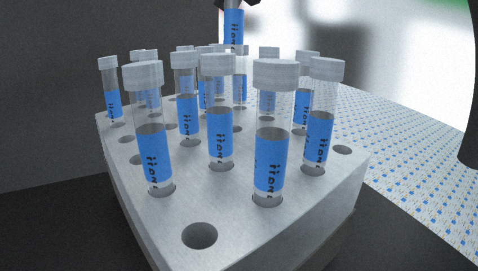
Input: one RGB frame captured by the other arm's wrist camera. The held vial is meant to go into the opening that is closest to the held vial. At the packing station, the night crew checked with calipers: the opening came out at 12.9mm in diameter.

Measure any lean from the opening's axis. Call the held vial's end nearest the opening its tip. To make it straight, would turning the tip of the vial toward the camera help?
No
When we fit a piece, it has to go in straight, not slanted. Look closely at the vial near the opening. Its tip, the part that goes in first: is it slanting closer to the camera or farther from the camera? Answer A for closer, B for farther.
A
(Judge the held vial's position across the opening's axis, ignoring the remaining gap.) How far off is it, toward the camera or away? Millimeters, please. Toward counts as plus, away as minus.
+4.6 mm
